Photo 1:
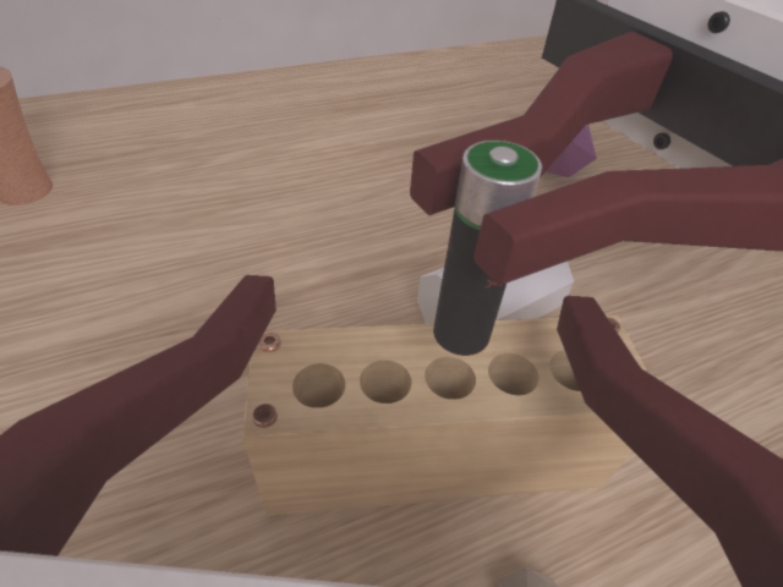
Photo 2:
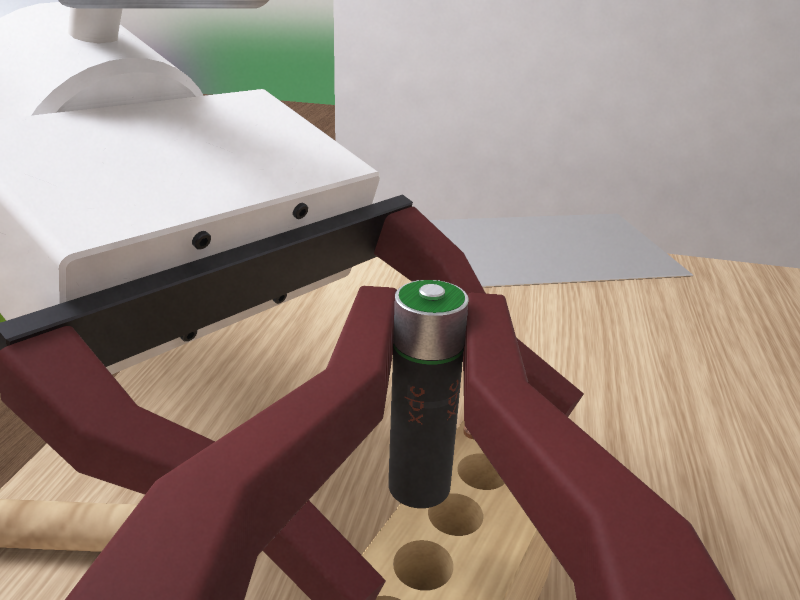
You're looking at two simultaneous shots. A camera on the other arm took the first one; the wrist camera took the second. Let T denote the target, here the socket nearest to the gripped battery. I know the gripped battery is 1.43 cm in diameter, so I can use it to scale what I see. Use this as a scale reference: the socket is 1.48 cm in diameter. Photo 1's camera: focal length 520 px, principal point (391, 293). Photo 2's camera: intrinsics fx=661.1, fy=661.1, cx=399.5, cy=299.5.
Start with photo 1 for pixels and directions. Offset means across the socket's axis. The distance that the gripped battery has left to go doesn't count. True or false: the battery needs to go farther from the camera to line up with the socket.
True
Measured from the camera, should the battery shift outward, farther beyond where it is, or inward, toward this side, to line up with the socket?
Outward
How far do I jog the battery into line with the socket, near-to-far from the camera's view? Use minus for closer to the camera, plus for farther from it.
+3.1 mm
